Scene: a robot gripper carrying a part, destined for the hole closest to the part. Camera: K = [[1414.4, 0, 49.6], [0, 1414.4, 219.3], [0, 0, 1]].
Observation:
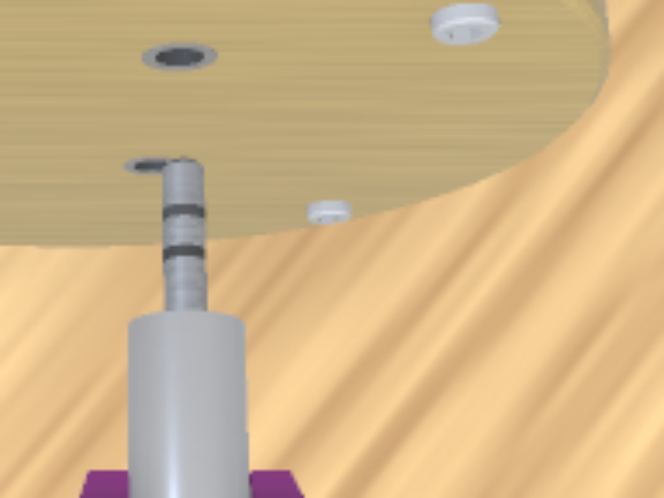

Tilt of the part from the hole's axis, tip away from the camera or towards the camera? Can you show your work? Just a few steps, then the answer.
If it were straight, the part would be seen about 73° from end-on
It's seen about 68° from end-on
Its back end leans 73 - 68 = 5° towards the camera, so its tip points away from the camera
Answer: away

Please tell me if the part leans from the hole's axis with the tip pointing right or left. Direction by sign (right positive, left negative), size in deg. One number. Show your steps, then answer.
Tip at (183, 163)
20 mm back along its center line: (187, 399)
If it were straight, that would be at (189, 403)
The difference has a component of 1.9 px left
At about 12.68 px/mm, that's 1.9 / 12.68 = 0.1 mm
Its back end leans asin(0.1 / 20) = 0° that way
Answer: 0
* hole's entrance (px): (179, 57)
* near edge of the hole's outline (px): (179, 47)
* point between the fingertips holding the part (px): (187, 490)
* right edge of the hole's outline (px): (204, 56)
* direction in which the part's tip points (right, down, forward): [0.02, -0.94, 0.33]
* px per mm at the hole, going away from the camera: 4.4
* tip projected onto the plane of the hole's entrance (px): (180, 62)
